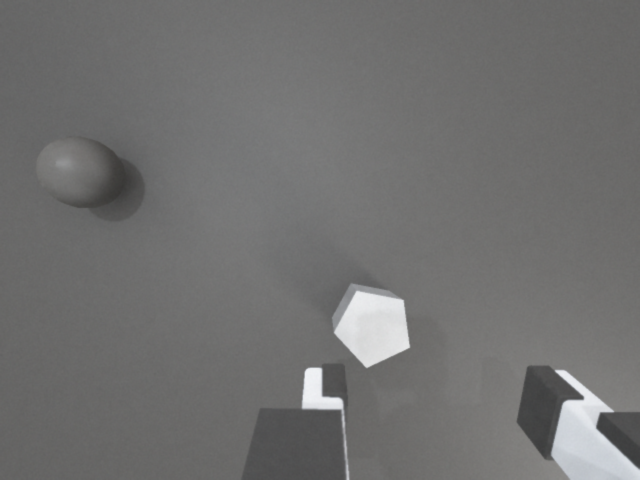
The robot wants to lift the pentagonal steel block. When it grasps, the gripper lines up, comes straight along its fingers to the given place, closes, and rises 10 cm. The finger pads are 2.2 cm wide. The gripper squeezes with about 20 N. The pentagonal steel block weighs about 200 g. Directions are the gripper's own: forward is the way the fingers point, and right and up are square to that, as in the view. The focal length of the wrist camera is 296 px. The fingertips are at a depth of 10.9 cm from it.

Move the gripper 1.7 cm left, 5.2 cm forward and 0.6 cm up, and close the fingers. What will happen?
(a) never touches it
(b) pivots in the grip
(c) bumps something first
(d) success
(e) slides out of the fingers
d

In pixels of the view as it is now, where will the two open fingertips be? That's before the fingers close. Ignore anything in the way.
(306, 310) and (428, 311)

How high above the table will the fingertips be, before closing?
1.1 cm
